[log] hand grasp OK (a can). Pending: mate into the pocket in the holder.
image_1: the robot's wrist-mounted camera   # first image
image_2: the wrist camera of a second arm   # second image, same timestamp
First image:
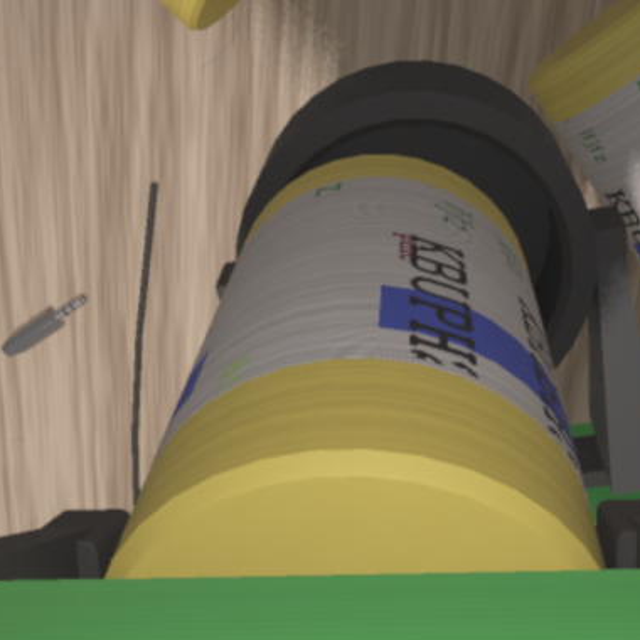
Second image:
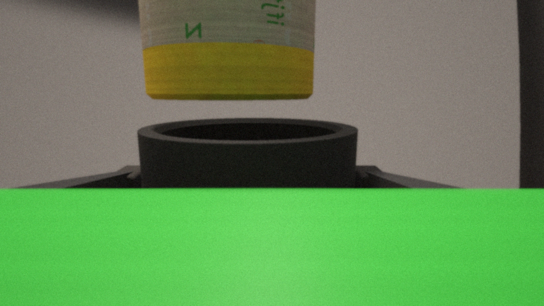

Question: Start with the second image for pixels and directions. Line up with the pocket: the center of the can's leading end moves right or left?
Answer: right
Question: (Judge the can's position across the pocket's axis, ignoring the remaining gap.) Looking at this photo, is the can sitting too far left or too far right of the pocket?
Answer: It's sitting too far left.
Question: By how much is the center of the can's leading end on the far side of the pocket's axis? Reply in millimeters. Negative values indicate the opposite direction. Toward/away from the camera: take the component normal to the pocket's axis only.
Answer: +2
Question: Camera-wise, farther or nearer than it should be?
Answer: Farther
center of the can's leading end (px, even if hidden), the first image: [383, 298]
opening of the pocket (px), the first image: [416, 280]
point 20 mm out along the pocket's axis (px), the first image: [416, 317]
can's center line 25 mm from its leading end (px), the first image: [380, 350]
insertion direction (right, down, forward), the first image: [-0.01, -0.56, 0.83]
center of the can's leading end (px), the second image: [232, 98]
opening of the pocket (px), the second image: [250, 126]
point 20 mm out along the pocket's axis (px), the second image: [249, 75]
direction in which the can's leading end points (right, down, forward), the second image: [0.00, 0.98, 0.20]
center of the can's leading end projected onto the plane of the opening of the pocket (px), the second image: [233, 125]
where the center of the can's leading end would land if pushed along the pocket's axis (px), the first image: [384, 278]
